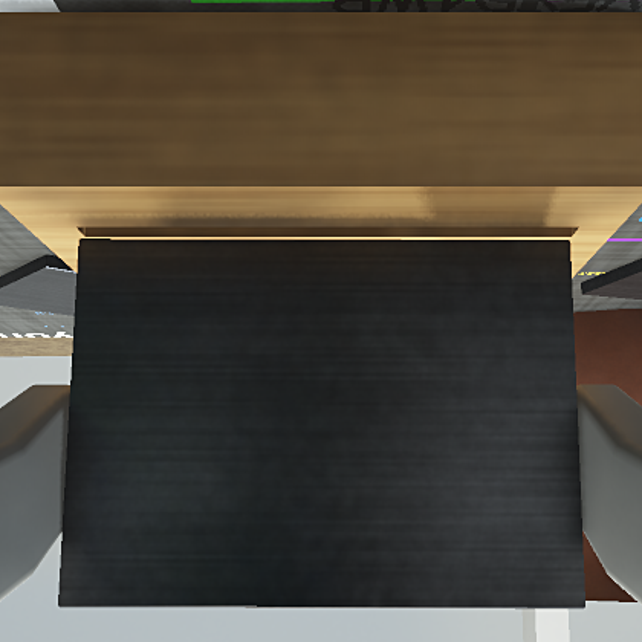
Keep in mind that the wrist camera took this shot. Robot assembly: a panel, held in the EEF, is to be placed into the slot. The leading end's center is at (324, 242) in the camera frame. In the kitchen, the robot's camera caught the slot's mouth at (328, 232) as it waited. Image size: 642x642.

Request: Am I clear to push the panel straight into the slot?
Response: Yes. It's lined up and straight, so guide it straight in.

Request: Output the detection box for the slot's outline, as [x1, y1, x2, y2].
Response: [75, 226, 579, 236]

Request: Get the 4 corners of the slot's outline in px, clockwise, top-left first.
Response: (75, 226), (579, 226), (571, 236), (85, 236)

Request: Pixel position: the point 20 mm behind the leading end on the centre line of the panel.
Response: (323, 394)

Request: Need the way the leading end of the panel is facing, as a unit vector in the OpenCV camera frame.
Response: [0.00, -0.98, 0.19]

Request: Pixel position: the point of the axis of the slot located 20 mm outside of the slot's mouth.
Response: (327, 383)

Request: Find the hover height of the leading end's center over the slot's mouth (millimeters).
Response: 1.5

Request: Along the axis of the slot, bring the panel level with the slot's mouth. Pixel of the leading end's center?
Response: (324, 231)
